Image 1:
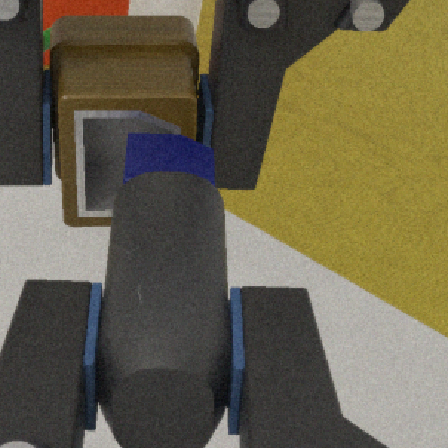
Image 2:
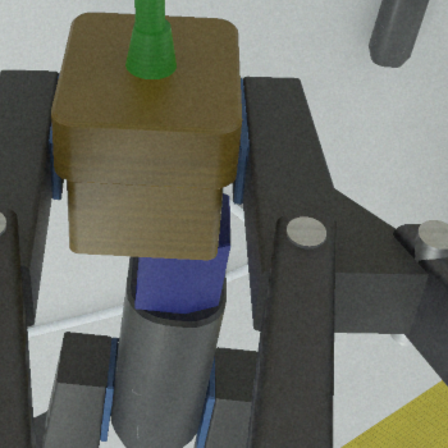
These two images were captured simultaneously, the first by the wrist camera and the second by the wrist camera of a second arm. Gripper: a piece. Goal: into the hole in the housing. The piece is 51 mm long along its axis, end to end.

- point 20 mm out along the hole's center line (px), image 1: [133, 243]
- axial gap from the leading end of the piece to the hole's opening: 2.8 mm

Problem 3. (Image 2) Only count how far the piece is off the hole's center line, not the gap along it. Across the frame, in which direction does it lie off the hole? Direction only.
right

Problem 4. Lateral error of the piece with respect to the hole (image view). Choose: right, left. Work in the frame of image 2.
Right
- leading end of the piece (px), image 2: [188, 213]
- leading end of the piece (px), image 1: [169, 179]
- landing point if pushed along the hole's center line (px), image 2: [189, 199]

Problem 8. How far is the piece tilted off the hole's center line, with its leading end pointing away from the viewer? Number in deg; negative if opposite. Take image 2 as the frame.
+1
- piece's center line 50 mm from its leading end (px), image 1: [162, 410]

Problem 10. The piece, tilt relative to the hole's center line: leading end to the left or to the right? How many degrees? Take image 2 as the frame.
right, 5°
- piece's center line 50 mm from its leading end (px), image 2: [152, 419]
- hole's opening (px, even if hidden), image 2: [147, 201]
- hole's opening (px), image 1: [128, 165]

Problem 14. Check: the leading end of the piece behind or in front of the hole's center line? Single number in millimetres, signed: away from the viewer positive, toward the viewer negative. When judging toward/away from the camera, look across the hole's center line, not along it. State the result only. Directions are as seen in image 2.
+0.8
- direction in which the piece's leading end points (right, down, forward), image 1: [0.01, -0.63, 0.78]
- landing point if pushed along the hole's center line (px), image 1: [168, 168]
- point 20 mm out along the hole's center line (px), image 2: [144, 294]
